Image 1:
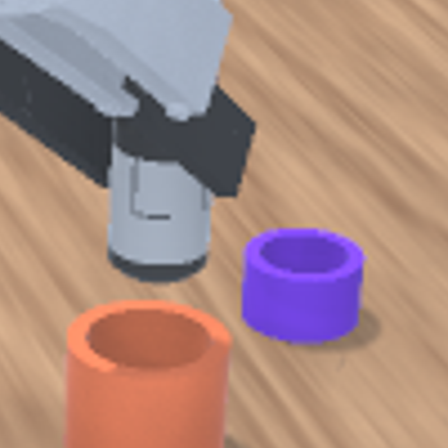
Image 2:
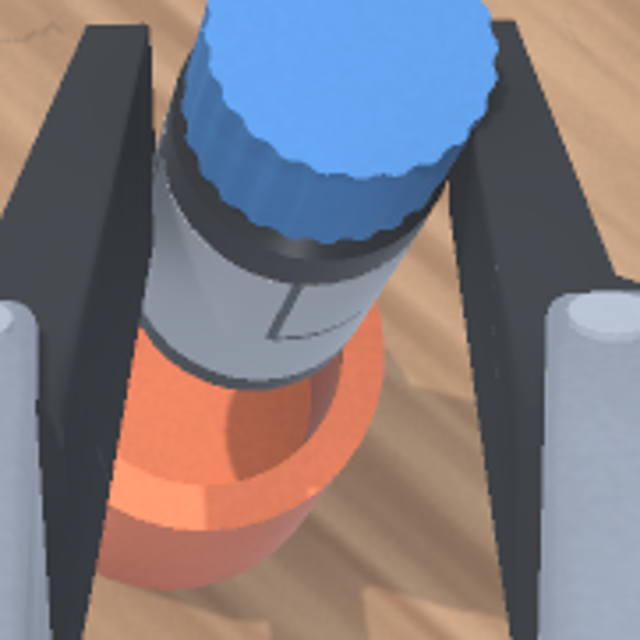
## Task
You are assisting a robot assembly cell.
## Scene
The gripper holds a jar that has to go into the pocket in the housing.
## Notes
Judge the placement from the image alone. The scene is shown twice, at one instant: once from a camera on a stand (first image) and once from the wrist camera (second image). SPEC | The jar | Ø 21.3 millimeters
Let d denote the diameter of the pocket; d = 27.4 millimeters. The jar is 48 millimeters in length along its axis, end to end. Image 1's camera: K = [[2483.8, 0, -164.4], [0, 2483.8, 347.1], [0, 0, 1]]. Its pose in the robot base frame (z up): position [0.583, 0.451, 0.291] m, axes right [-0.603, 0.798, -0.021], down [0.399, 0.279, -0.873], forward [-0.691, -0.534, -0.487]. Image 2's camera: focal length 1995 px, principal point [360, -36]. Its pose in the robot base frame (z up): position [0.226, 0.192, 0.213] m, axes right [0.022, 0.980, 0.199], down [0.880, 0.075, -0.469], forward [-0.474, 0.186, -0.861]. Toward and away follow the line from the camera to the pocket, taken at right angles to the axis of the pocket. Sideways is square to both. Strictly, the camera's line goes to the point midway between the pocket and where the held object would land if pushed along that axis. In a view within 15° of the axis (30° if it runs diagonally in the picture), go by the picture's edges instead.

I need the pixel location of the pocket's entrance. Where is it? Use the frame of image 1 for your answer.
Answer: [148, 338]
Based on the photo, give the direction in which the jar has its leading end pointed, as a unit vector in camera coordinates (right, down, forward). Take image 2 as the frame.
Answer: [-0.20, 0.47, 0.86]
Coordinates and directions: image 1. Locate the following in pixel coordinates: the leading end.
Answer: [157, 265]
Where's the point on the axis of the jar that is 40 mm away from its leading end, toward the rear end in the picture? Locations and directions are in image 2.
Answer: [330, 90]
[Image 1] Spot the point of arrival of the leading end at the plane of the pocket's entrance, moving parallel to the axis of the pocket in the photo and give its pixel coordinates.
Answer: [153, 339]
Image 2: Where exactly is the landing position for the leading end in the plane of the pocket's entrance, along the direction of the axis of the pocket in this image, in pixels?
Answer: [216, 342]
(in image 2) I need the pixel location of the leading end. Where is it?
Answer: [244, 279]
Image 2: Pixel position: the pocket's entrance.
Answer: [203, 342]
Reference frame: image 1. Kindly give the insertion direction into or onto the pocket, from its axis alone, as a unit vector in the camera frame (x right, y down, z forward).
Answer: [0.02, 0.87, 0.49]
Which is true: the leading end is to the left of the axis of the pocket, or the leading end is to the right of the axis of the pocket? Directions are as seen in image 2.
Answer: right
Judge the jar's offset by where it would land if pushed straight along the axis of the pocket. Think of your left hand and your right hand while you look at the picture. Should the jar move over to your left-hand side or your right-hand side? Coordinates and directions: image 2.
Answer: It should move over to the left-hand side.
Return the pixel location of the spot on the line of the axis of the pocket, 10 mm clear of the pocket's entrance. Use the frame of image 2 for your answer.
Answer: [217, 309]
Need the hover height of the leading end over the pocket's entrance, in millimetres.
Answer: 18 mm
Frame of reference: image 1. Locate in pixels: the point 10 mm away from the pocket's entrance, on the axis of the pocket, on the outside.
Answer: [150, 297]
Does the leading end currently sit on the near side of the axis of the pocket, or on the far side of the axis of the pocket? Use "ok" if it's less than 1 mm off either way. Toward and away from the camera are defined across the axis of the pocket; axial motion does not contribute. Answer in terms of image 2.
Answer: ok
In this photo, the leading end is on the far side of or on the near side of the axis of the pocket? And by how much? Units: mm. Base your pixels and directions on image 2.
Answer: far side, 1 mm
